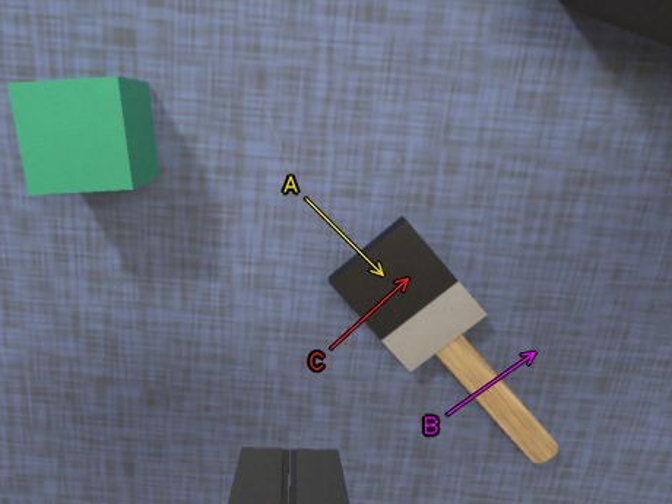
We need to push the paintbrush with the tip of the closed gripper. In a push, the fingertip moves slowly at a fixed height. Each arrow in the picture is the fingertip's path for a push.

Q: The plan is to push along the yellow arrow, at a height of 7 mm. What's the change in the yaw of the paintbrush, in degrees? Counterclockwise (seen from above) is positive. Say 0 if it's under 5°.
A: 0
